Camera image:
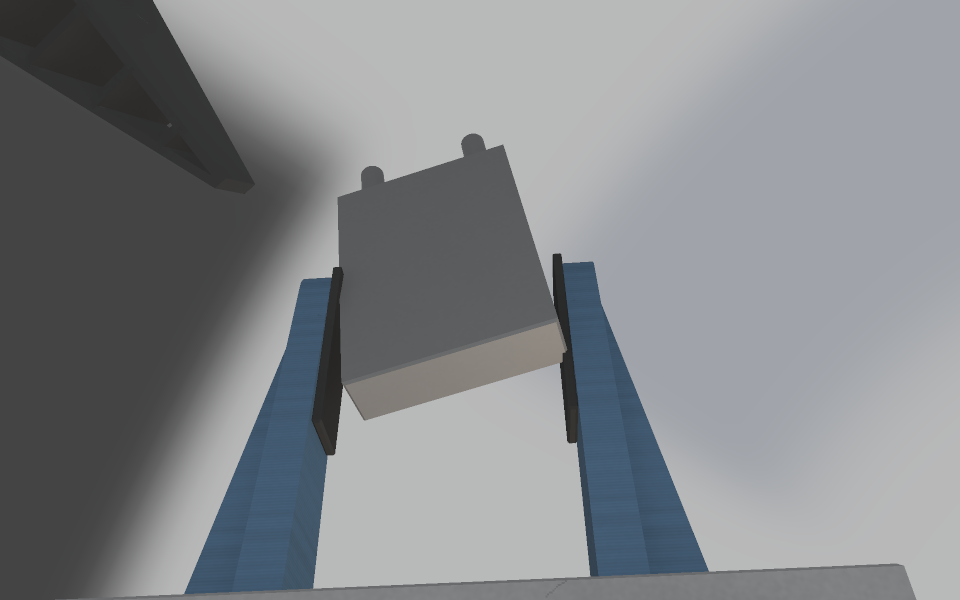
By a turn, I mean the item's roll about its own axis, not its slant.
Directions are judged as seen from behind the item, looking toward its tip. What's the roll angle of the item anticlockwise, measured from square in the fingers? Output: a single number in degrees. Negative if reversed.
11
